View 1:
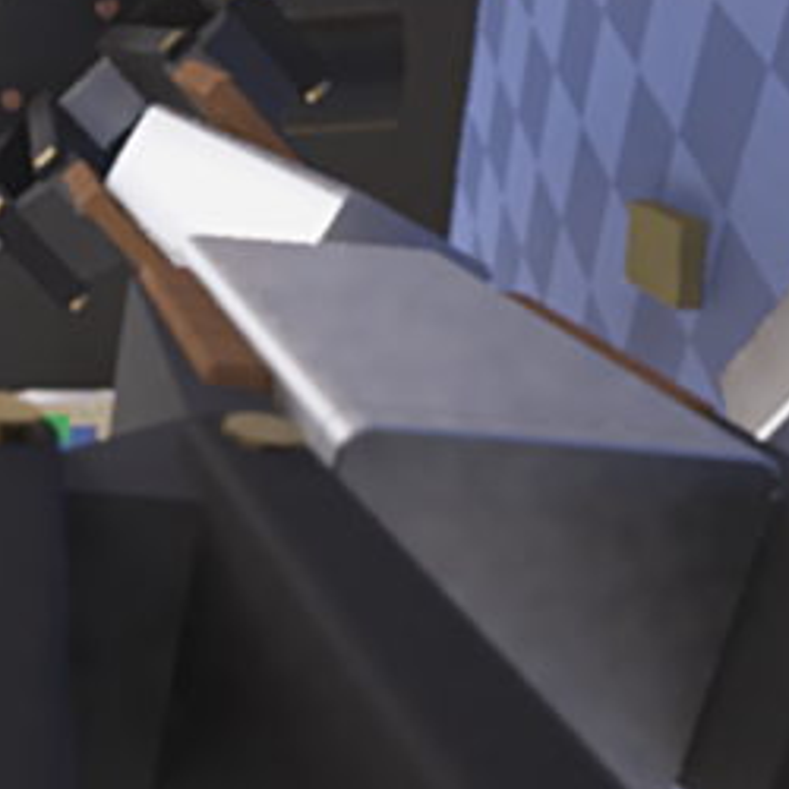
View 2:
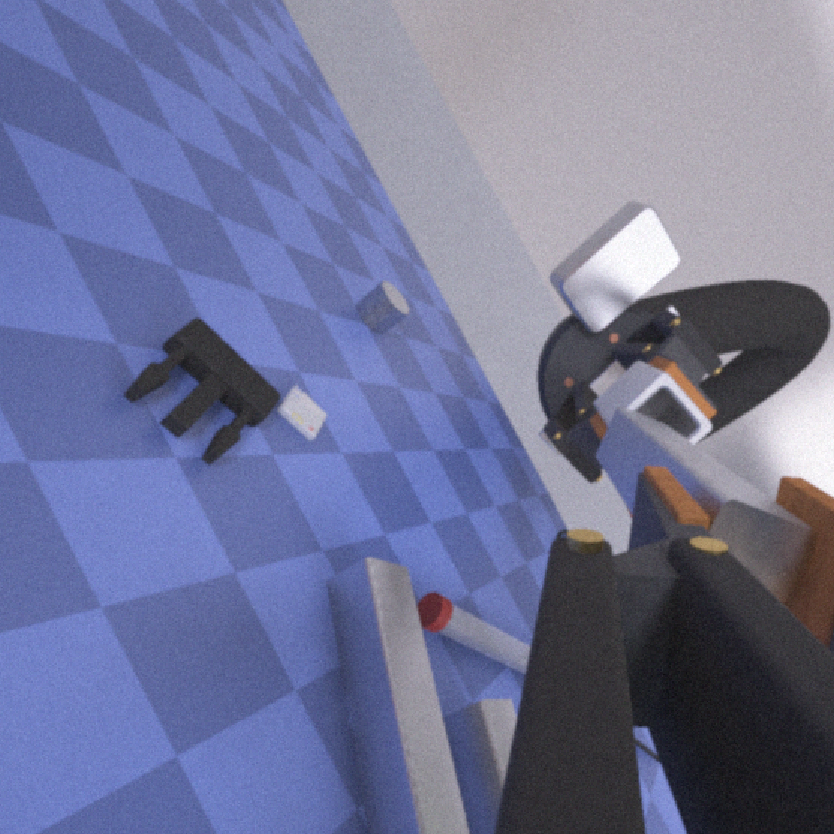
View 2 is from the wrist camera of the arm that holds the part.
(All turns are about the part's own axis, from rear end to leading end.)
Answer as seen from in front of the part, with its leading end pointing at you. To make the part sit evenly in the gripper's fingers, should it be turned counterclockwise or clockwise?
Clockwise
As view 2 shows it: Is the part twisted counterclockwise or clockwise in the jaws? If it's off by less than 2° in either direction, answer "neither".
Clockwise
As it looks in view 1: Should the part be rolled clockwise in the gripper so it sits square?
Yes
